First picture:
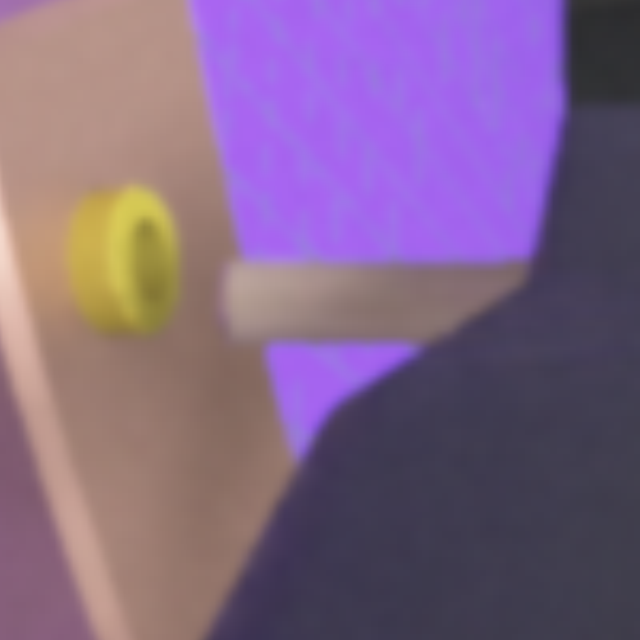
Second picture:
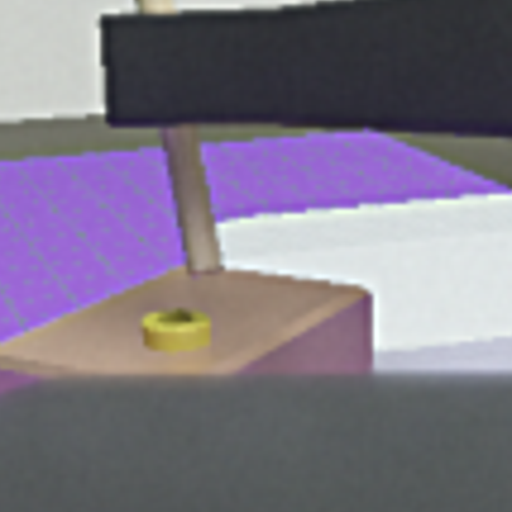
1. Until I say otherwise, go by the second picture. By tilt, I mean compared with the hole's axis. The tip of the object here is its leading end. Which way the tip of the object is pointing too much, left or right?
It points too much to the right.
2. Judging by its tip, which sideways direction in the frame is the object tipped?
Right
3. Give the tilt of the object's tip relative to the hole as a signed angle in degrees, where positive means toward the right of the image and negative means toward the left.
+7°
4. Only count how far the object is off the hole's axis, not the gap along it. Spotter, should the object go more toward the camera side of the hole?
No
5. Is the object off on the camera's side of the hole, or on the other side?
the camera's side
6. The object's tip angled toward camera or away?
toward
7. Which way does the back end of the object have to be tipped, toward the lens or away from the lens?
Toward the lens
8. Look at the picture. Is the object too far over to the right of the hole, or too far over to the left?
right
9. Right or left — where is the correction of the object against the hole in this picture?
Left
